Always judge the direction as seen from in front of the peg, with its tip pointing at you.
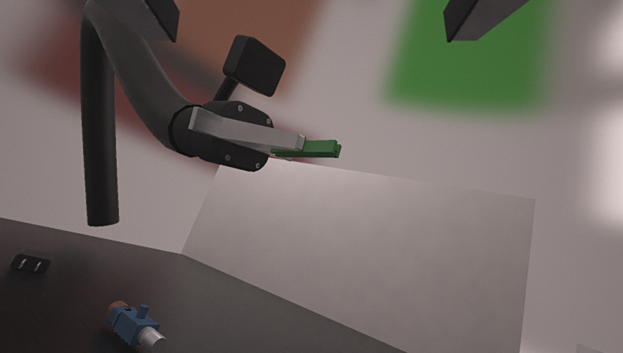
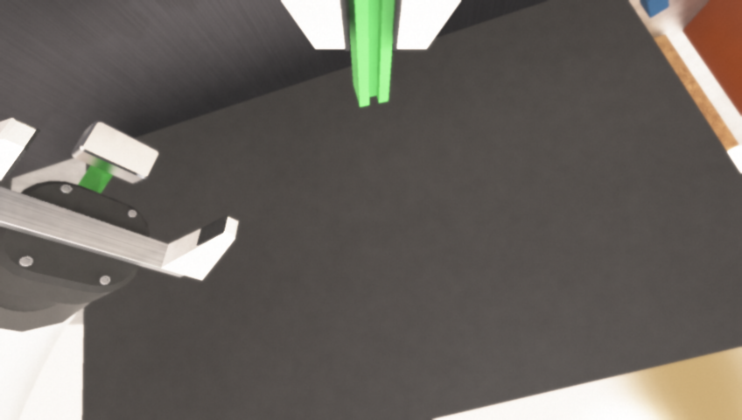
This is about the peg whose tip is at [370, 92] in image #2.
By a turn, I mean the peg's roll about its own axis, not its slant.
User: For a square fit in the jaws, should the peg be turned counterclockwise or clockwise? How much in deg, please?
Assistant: 14.1 degrees counterclockwise
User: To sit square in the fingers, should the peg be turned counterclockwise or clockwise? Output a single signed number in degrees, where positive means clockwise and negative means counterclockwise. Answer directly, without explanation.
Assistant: -14.1
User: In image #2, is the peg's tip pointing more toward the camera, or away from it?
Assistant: Away
